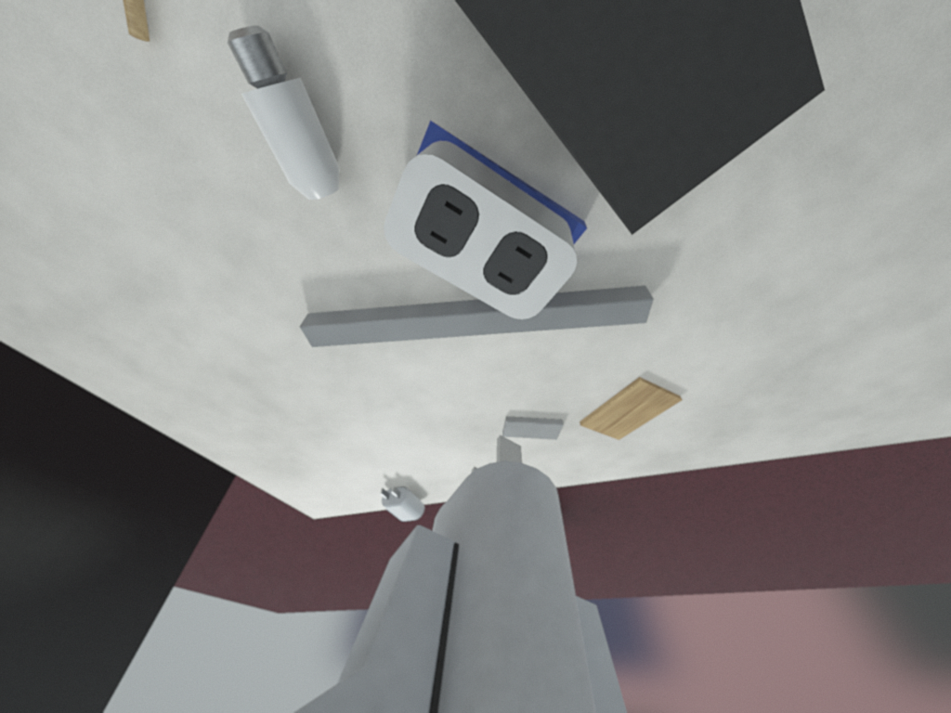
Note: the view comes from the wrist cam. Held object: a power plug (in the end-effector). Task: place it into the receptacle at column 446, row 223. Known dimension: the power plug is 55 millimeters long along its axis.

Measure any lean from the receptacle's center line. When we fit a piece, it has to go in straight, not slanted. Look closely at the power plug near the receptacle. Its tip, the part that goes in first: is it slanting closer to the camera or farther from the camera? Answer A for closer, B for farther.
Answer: B

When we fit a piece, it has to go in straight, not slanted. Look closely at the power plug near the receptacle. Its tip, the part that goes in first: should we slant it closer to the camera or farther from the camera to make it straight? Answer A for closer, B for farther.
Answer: A

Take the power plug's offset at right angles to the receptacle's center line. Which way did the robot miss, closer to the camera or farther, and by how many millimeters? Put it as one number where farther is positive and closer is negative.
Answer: +25.8 mm

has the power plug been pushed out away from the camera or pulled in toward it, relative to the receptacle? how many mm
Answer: pushed out away from the camera, 25.8 mm

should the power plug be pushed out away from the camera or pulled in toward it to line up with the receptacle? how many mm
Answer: pulled in toward the camera, 25.8 mm

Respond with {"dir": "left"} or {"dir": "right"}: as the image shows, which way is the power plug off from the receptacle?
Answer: {"dir": "right"}

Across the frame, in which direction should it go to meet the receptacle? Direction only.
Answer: left

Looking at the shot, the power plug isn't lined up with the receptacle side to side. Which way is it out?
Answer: Right
